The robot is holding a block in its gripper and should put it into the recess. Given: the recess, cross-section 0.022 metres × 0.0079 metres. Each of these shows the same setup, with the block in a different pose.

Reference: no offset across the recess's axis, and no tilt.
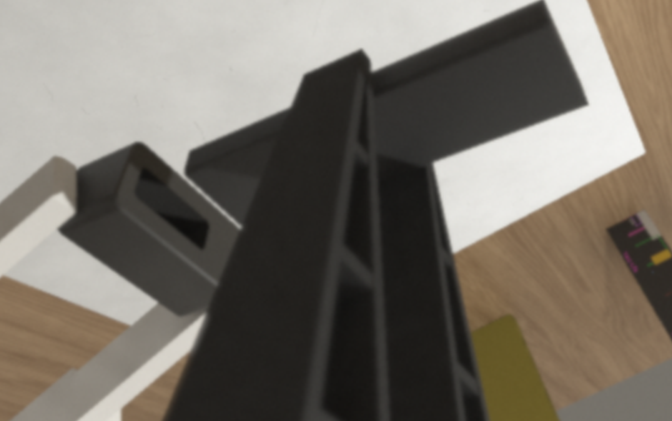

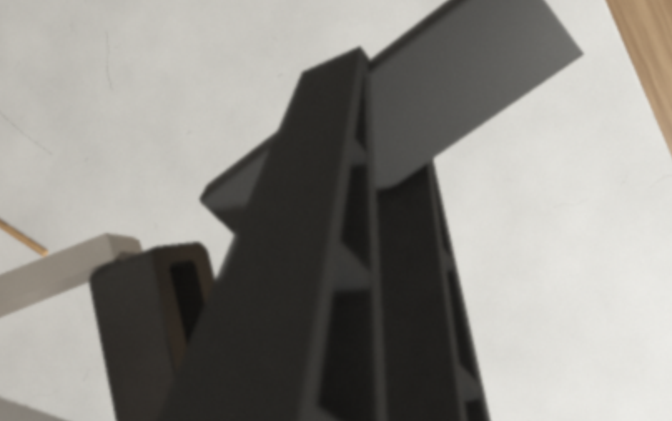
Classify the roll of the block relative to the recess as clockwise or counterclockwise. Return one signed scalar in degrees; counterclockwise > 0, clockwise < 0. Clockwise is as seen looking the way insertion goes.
37
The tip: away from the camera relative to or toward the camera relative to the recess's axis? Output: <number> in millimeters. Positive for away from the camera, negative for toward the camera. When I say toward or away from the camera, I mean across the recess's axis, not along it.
6
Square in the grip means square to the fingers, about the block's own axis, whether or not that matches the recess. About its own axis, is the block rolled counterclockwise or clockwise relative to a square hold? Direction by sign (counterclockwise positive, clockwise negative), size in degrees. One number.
-18
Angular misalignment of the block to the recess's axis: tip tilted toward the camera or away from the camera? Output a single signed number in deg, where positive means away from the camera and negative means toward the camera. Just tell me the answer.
-1
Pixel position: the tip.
(240, 226)
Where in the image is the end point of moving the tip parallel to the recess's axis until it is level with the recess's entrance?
(194, 244)
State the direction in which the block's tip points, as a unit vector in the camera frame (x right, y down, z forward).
[-0.77, 0.57, 0.28]
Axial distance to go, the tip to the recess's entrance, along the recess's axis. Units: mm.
12 mm

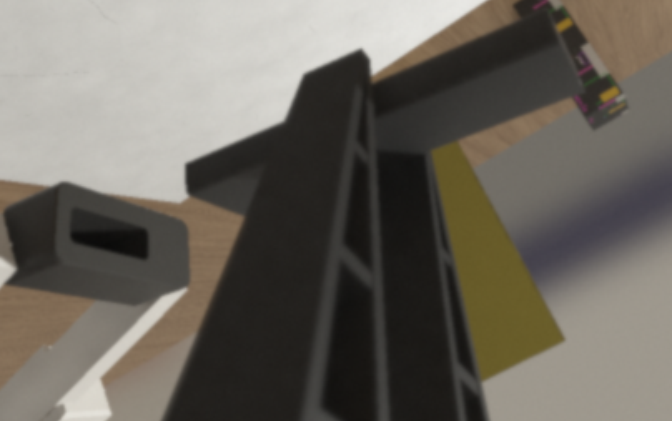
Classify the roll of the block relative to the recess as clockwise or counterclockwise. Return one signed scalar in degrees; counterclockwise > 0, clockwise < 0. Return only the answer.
0
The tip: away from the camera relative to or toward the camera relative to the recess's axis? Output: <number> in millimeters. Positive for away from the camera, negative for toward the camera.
0
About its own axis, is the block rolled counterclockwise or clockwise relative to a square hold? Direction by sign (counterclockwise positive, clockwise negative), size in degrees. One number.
21
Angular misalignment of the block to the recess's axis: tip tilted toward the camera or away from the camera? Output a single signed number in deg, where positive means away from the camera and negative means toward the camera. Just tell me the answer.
0
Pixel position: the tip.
(220, 192)
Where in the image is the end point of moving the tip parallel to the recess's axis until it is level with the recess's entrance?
(112, 235)
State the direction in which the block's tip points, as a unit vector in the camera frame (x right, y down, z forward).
[-0.88, 0.36, 0.32]
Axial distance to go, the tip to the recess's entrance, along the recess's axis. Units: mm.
30 mm
